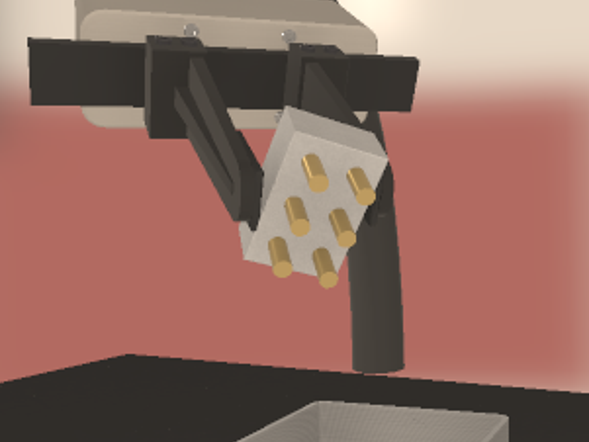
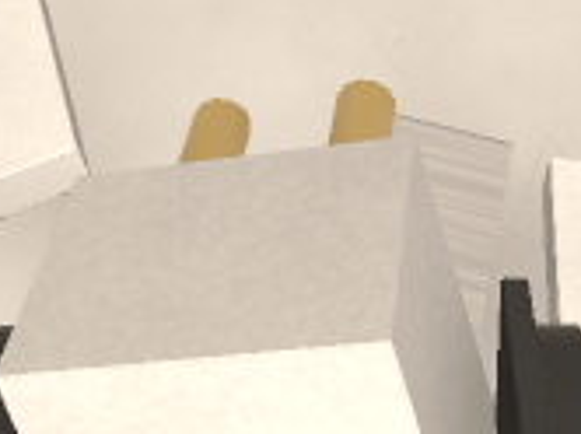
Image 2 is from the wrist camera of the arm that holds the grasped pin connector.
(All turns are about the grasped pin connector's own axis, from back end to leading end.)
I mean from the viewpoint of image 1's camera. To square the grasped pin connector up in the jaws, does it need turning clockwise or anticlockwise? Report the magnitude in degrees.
anticlockwise, 14 degrees
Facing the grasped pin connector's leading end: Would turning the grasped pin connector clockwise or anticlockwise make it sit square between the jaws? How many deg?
anticlockwise, 14 degrees
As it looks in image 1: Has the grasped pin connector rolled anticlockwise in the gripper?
no
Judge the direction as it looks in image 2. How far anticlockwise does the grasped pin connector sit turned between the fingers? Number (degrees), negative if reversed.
14
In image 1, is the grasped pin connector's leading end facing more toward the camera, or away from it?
toward
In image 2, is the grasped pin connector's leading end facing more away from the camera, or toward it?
away
